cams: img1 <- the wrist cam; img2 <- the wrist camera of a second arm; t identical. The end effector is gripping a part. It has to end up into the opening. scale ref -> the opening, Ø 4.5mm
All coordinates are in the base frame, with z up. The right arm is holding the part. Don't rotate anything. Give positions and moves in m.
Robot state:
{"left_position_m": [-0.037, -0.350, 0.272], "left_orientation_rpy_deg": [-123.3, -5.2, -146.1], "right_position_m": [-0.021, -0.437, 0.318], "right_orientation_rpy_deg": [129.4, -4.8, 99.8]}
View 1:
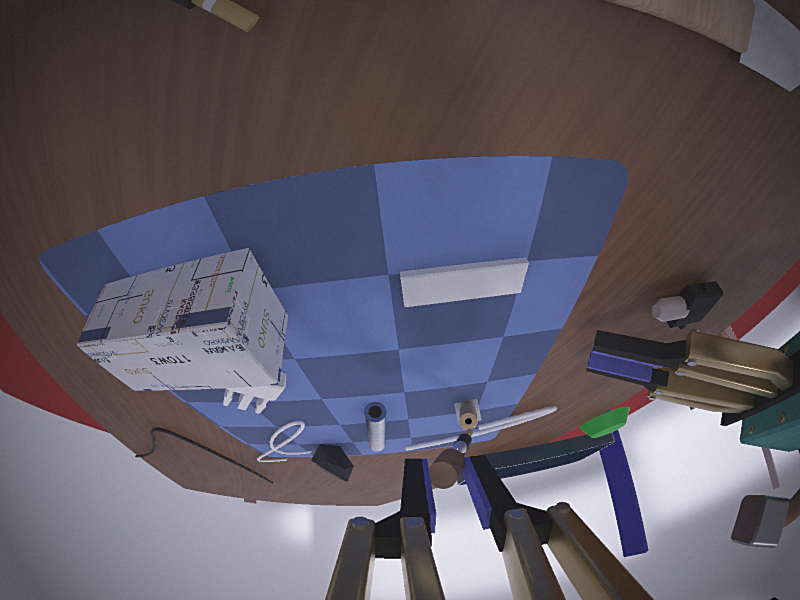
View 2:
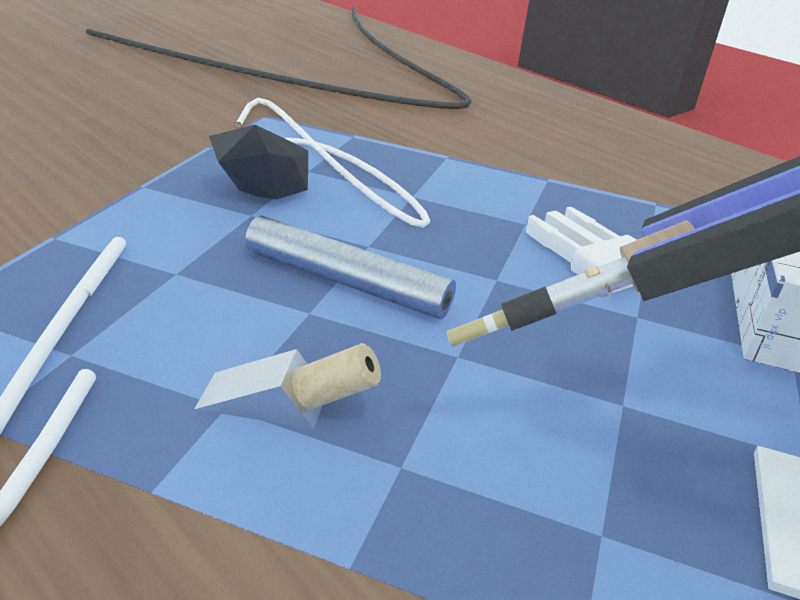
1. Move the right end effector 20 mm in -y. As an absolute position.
[-0.021, -0.457, 0.318]
